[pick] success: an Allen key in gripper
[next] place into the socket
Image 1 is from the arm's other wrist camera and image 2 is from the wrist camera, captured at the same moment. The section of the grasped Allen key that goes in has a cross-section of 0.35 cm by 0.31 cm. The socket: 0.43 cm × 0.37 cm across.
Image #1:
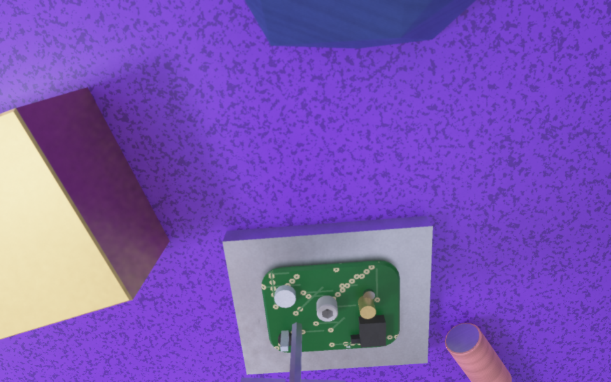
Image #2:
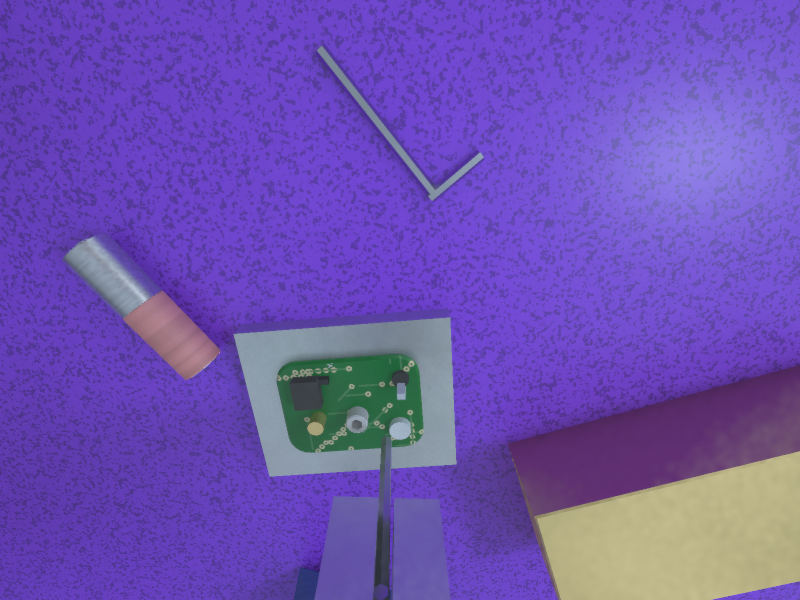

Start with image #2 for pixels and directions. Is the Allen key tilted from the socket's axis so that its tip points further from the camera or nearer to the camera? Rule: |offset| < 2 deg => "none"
none
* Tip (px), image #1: (297, 325)
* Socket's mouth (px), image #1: (327, 313)
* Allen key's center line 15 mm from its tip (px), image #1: (295, 361)
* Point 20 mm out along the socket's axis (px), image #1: (330, 358)
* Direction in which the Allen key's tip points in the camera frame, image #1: [0.01, -0.38, 0.93]
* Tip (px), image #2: (386, 439)
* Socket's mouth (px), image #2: (356, 424)
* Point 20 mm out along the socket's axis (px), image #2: (349, 468)
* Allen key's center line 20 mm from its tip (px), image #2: (385, 488)
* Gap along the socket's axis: 7 mm
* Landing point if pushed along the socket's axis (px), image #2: (387, 426)
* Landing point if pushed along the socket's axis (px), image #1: (297, 312)
